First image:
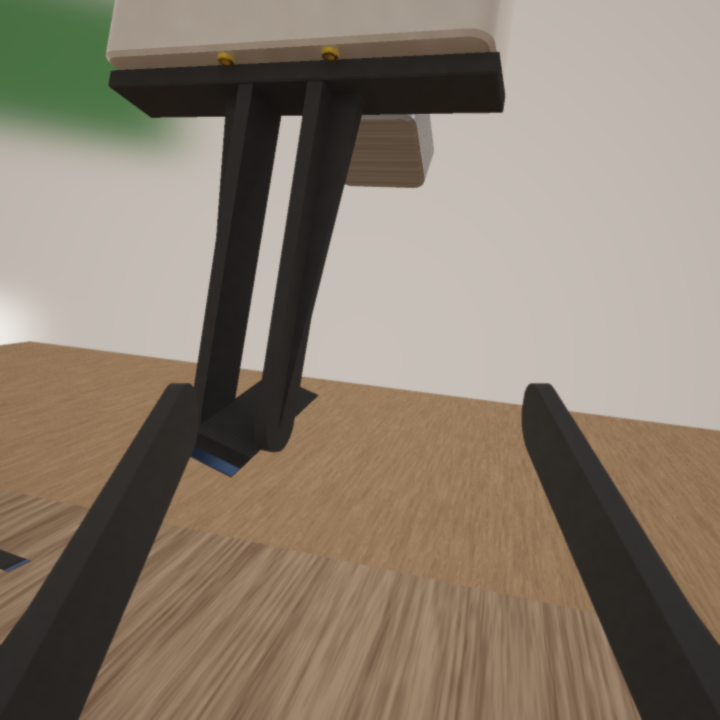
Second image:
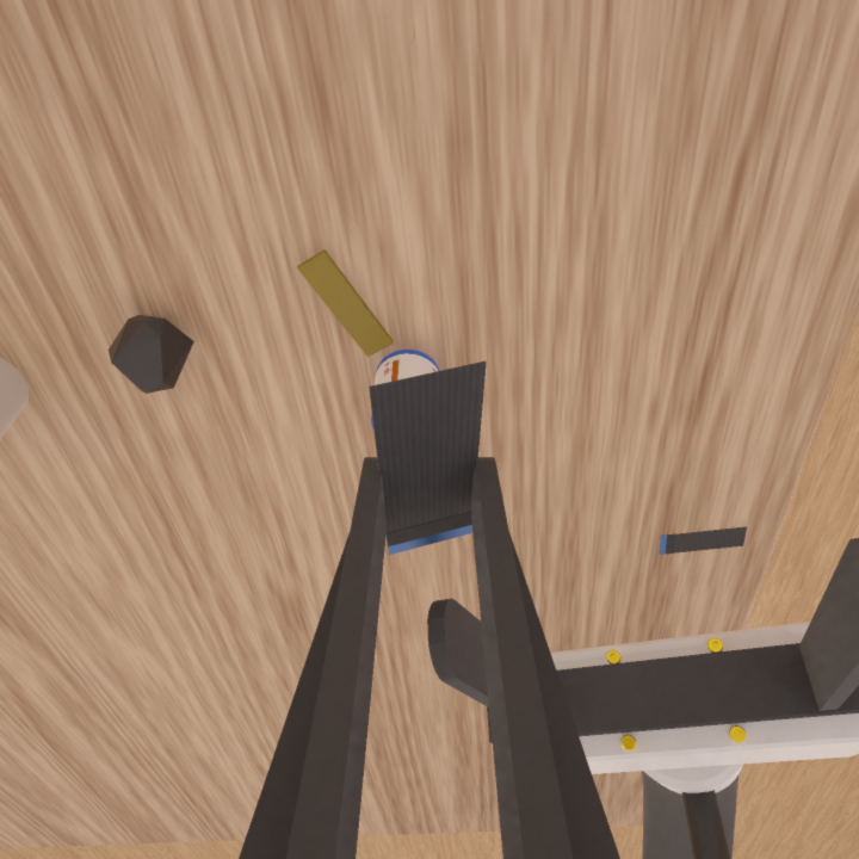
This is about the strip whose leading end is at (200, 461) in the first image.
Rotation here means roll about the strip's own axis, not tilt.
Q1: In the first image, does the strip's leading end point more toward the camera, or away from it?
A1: toward
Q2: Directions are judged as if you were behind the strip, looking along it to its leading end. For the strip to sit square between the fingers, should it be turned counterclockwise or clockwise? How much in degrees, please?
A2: clockwise, 16 degrees
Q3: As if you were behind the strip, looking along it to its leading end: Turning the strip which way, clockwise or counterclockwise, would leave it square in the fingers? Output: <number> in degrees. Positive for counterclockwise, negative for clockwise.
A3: -16
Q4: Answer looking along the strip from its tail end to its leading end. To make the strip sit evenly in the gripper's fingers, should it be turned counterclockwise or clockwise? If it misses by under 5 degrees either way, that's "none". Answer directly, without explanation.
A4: clockwise
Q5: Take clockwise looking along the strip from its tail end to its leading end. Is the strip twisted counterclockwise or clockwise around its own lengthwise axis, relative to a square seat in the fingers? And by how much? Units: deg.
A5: counterclockwise, 16 degrees
